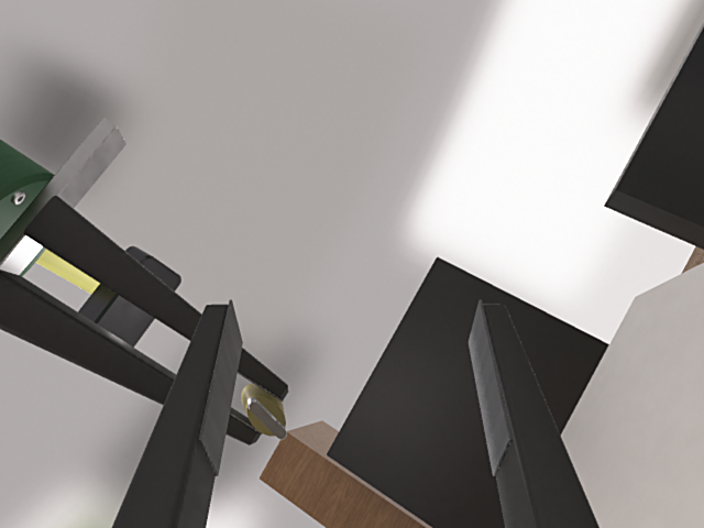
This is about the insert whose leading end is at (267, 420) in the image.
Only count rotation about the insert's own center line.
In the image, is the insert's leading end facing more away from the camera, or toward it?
Toward
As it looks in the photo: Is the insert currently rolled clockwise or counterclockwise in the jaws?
Clockwise
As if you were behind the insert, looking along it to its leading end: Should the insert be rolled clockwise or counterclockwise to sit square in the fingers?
Clockwise
